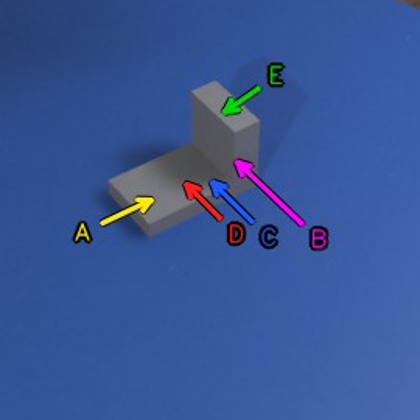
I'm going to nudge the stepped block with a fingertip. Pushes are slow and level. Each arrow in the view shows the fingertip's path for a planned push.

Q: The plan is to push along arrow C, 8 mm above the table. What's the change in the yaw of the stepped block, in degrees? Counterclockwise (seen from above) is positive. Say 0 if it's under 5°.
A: 0
